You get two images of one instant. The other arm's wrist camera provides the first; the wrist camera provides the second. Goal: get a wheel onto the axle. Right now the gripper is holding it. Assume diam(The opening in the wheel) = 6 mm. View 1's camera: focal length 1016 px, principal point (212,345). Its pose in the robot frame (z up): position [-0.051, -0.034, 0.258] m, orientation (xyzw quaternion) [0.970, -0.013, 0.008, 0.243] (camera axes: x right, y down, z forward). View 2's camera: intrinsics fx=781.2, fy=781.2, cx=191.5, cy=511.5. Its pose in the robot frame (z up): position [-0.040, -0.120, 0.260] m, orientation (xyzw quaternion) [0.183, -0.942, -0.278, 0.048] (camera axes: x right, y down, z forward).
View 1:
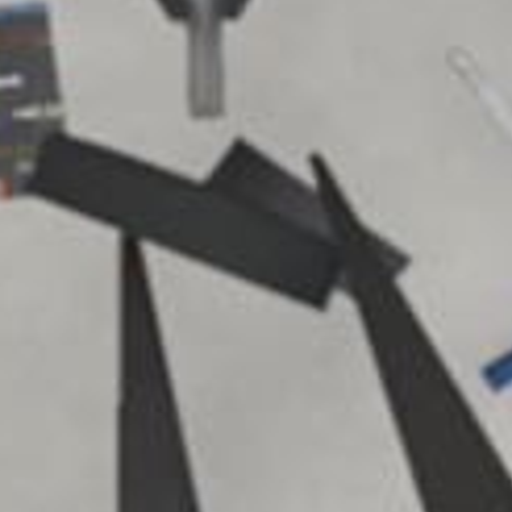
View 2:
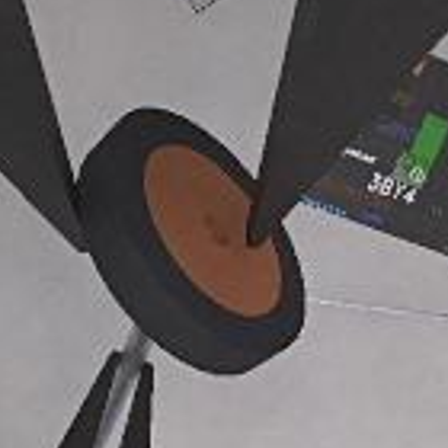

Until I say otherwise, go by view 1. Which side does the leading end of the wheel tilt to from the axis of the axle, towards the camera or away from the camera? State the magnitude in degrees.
towards, 6°

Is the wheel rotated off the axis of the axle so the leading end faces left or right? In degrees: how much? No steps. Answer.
right, 23°

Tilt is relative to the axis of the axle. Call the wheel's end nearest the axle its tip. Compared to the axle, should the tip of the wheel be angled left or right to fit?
Left.

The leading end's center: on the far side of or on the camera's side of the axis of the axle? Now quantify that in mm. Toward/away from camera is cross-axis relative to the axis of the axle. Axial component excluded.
far side, 6.4 mm

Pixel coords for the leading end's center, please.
(198,193)

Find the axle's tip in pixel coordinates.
(206,114)

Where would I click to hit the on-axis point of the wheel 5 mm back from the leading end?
(185,226)

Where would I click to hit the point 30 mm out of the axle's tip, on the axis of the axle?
(213,332)

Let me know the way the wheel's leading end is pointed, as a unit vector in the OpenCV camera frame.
[0.37, -0.93, -0.07]

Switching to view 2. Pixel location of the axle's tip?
(150,317)

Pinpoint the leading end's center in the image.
(181,259)

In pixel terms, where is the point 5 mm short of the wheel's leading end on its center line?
(200,244)

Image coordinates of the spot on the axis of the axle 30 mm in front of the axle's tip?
(204,195)

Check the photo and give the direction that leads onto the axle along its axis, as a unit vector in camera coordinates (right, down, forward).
[-0.32, 0.40, 0.86]

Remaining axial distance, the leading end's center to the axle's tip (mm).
9.8 mm

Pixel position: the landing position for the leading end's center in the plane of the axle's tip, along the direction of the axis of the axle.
(165,295)

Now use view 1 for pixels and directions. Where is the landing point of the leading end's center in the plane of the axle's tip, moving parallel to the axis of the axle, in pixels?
(196,126)

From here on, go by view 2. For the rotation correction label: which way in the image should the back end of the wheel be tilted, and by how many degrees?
Left, 23°

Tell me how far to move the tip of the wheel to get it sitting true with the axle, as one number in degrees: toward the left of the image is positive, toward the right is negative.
-23°
